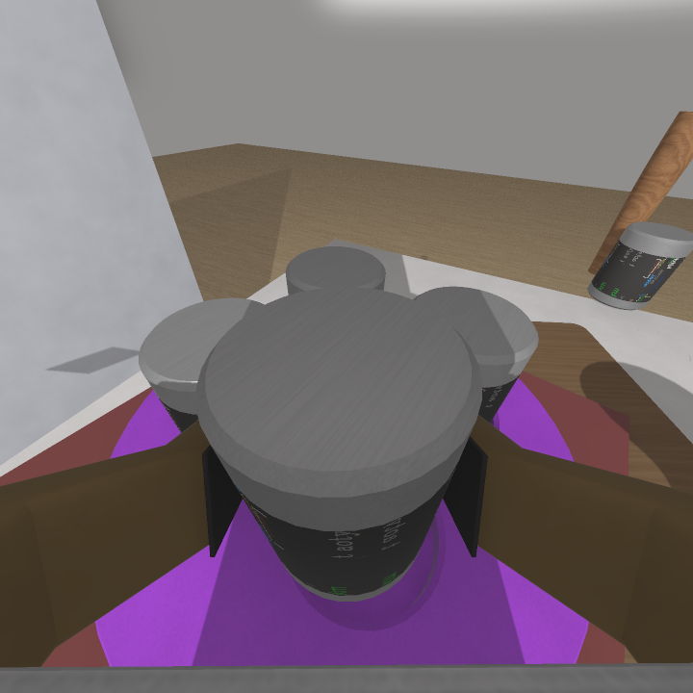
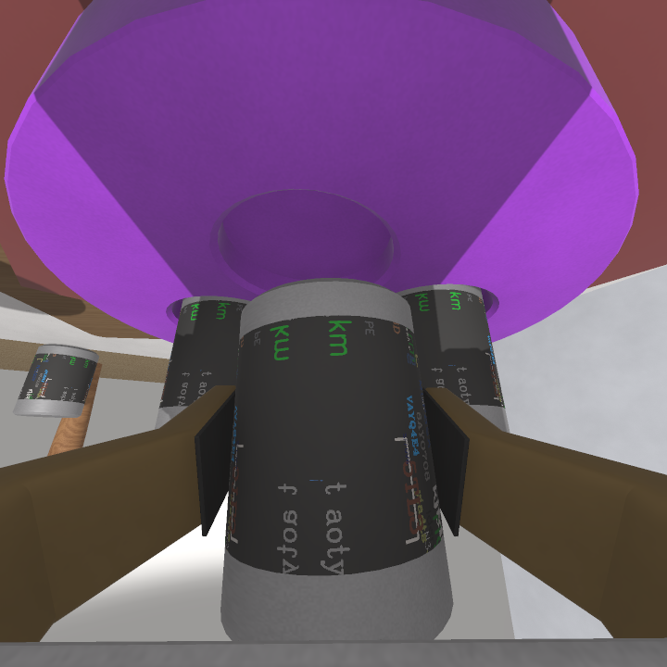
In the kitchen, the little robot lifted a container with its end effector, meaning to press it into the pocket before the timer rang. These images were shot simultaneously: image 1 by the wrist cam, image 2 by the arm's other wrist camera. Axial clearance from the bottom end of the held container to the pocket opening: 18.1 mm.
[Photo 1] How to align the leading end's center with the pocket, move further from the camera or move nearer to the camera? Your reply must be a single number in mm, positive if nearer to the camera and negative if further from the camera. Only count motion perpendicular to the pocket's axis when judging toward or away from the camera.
-2.7
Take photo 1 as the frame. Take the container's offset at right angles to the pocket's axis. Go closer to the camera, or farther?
Farther.
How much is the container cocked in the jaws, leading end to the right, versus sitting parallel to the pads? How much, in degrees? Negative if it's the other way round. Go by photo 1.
3
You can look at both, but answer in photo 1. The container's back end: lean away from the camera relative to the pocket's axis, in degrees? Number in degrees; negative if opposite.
1
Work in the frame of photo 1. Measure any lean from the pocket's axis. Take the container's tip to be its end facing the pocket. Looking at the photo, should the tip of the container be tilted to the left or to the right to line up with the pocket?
To the left.
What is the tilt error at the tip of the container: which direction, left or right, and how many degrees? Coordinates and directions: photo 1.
Right, 3°
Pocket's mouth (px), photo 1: (363, 519)
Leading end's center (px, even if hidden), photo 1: (347, 504)
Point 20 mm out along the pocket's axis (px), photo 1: (367, 496)
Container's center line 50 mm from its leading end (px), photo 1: (341, 400)
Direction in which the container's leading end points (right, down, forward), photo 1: [0.03, 0.76, 0.65]
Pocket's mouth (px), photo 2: (307, 264)
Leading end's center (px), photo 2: (326, 316)
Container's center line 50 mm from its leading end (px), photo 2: (334, 520)
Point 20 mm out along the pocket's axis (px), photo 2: (304, 324)
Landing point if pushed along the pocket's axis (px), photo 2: (327, 262)
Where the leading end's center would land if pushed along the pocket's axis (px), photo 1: (346, 524)
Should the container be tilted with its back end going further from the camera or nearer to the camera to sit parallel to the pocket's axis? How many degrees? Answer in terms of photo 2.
Nearer, 1°
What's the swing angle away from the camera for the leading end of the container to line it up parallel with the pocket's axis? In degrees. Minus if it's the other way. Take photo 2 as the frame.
1
